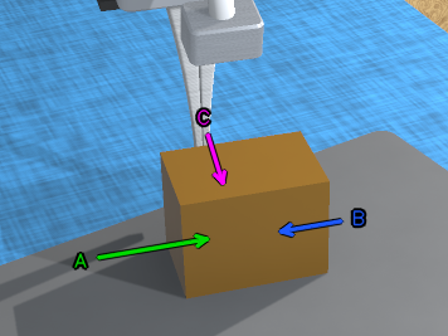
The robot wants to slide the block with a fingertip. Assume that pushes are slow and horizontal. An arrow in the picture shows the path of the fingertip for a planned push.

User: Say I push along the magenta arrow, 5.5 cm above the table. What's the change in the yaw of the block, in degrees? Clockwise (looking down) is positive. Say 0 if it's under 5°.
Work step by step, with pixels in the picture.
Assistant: The push goes from (207, 135) to (222, 182).
In the picture, it goes mostly down.
The center of mass is at (244, 213). Projected to the push's height, it's at (243, 183).
The push's line passes left of the center of mass.
Pushing down, left of the center of mass, turns it counterclockwise.
Answer: -16
